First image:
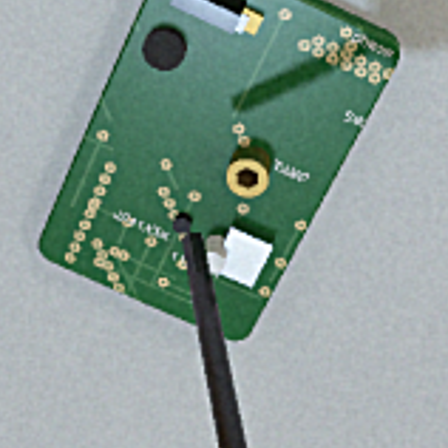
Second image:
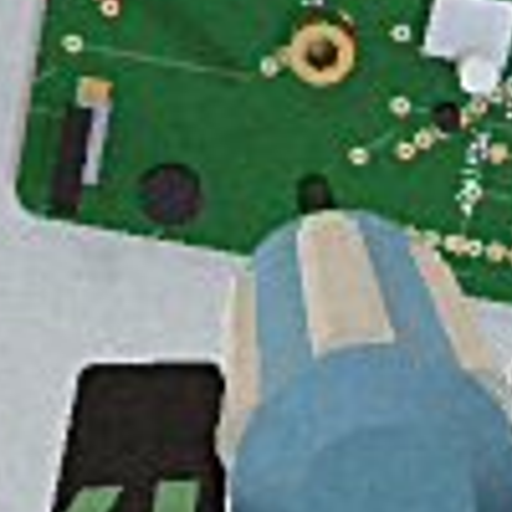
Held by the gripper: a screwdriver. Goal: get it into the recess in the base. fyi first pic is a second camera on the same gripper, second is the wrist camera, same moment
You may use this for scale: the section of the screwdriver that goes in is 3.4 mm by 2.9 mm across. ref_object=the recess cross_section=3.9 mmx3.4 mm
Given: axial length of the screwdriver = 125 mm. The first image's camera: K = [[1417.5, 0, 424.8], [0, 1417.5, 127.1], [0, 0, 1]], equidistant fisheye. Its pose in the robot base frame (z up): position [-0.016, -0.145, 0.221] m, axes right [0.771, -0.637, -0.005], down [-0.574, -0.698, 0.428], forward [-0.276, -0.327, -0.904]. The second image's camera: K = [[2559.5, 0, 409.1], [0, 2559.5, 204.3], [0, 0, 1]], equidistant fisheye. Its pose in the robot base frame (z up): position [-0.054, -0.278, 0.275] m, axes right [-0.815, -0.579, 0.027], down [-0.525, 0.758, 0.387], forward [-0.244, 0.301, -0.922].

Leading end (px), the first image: (193, 239)
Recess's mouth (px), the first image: (247, 178)
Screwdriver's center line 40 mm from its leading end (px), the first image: (229, 429)
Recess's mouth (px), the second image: (321, 54)
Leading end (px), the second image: (312, 187)
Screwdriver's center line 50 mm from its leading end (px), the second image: (330, 268)
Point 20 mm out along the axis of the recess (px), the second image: (320, 123)
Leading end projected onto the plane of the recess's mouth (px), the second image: (314, 102)
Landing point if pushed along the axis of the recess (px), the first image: (215, 165)
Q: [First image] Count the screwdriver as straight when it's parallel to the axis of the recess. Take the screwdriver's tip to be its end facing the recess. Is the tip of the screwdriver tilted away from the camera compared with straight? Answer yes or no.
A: no
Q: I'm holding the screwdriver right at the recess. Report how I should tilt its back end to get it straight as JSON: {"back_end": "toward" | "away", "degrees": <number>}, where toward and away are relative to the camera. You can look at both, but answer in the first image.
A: {"back_end": "toward", "degrees": 2}
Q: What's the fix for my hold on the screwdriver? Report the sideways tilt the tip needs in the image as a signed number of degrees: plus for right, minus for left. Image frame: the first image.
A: 15°
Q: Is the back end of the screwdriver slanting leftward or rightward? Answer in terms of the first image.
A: It slants rightward.
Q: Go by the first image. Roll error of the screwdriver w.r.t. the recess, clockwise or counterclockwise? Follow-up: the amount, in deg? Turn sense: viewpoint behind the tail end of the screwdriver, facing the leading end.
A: Unclear from this view: somewhere between 12° clockwise and 24° counterclockwise. A closer look or another angle would help.
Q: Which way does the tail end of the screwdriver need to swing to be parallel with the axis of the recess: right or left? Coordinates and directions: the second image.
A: Left
